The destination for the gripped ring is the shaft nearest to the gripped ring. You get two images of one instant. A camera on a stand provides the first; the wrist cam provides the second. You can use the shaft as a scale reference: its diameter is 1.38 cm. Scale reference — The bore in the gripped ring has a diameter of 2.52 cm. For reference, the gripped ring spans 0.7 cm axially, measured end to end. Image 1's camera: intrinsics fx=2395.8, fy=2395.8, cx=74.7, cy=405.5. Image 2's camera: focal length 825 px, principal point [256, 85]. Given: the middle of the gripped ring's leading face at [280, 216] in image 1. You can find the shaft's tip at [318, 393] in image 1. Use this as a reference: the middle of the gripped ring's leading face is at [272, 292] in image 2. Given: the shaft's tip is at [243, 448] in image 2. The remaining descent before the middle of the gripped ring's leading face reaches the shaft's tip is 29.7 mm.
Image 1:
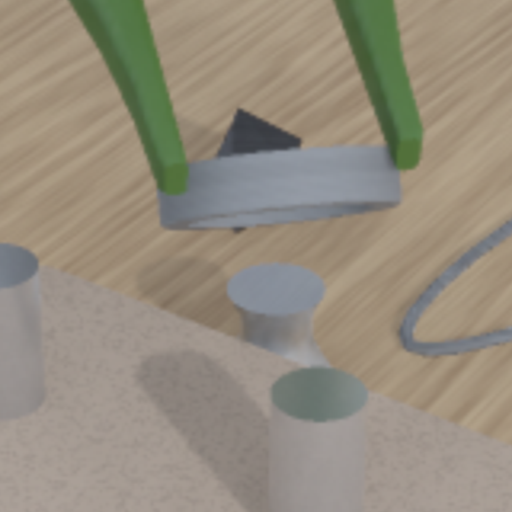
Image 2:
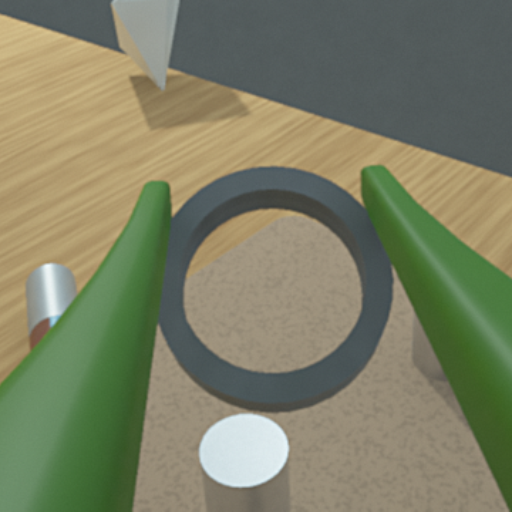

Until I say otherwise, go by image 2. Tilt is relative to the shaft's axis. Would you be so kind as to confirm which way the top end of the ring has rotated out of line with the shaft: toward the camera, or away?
Toward
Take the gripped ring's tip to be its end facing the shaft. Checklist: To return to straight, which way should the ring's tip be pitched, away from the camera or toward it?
The tip should be pitched 34° toward the camera.
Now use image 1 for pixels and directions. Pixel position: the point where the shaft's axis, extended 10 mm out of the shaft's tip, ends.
[320, 334]
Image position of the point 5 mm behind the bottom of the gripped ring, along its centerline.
[277, 179]
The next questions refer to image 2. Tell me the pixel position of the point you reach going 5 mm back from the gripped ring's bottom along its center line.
[272, 281]
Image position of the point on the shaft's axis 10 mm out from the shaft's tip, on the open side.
[239, 400]
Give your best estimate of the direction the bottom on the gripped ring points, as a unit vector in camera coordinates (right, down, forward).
[0.03, 0.52, 0.86]
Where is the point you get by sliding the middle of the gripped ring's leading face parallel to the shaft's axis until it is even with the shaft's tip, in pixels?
[281, 444]
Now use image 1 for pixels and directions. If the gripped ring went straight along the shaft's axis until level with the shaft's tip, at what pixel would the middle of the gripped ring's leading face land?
[278, 399]
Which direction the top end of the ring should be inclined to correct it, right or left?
It should be inclined to the right.
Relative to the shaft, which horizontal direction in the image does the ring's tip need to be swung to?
Left
